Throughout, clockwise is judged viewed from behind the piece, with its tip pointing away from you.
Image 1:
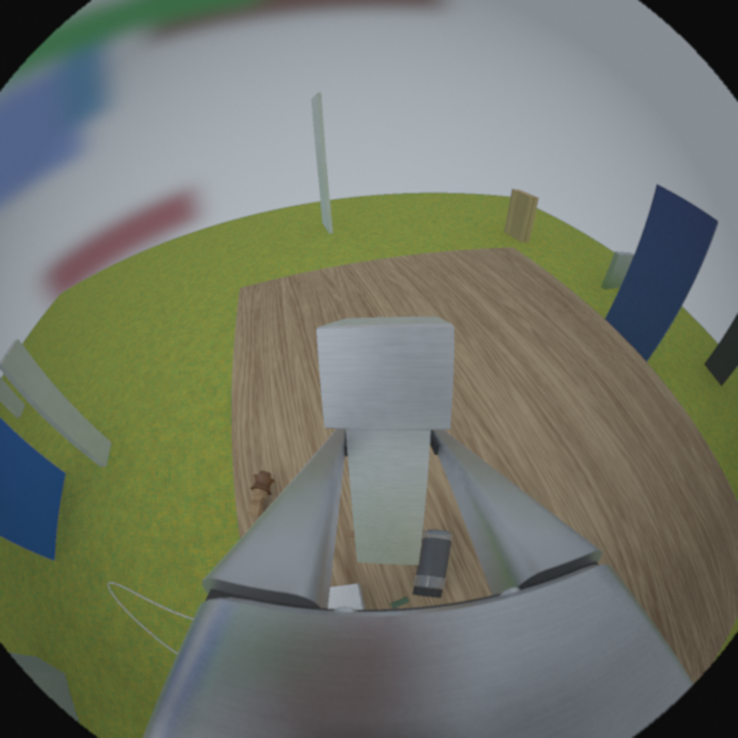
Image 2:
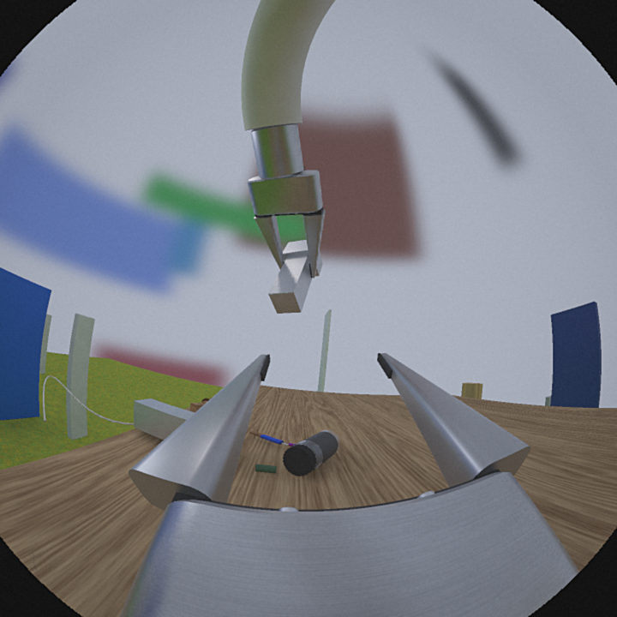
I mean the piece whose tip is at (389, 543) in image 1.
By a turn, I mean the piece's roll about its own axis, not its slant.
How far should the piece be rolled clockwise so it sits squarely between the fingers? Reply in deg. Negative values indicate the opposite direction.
-8

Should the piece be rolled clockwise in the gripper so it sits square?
no
